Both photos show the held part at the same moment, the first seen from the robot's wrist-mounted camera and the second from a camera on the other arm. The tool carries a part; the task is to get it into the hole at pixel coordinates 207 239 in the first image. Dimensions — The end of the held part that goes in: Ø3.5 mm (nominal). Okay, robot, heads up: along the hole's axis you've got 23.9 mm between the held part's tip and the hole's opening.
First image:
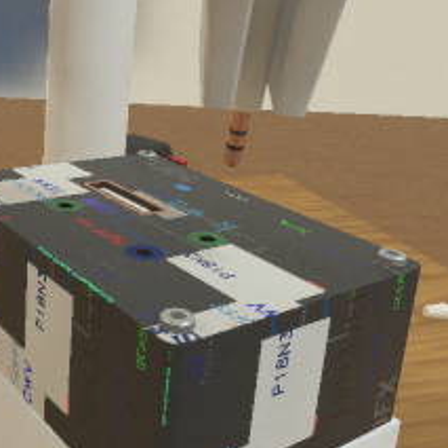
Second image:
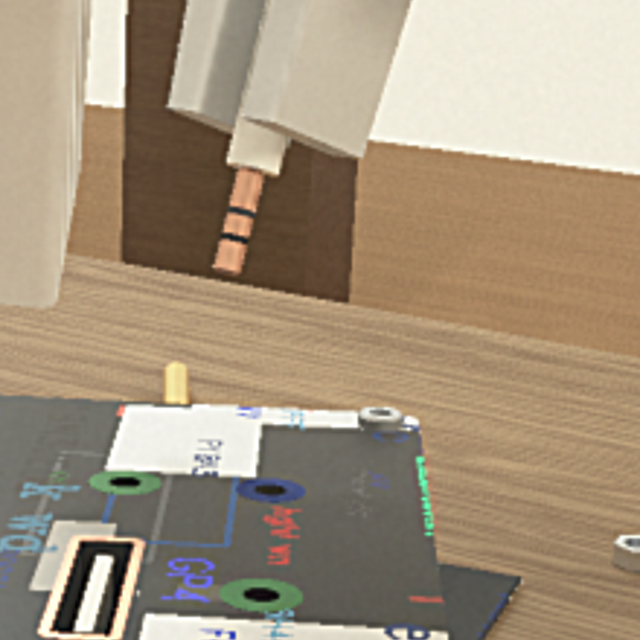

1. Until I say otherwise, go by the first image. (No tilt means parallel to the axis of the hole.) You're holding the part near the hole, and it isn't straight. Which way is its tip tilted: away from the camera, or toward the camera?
away
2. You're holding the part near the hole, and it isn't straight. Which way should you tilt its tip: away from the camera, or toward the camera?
toward
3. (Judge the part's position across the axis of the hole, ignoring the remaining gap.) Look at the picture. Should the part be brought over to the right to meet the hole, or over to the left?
left
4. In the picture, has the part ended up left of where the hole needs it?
No
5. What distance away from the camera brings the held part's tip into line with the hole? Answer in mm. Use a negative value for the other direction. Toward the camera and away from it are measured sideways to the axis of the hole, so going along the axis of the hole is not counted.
19.3
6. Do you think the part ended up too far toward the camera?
Yes
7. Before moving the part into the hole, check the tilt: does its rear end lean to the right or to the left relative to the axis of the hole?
right
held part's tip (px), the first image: (231, 163)
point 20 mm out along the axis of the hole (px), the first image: (216, 156)
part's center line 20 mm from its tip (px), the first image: (249, 74)
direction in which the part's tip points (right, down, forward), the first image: [-0.07, 0.81, 0.58]
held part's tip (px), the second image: (226, 273)
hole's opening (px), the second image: (125, 482)
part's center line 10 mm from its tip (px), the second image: (244, 199)
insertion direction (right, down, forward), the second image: [-0.01, 0.94, 0.34]
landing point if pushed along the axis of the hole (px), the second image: (219, 446)
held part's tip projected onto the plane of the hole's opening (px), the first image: (219, 274)
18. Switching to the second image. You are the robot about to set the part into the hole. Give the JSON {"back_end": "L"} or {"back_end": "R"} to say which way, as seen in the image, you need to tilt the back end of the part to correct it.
{"back_end": "L"}
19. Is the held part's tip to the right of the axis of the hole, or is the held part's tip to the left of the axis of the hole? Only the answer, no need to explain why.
right
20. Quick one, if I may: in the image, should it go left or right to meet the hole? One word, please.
left
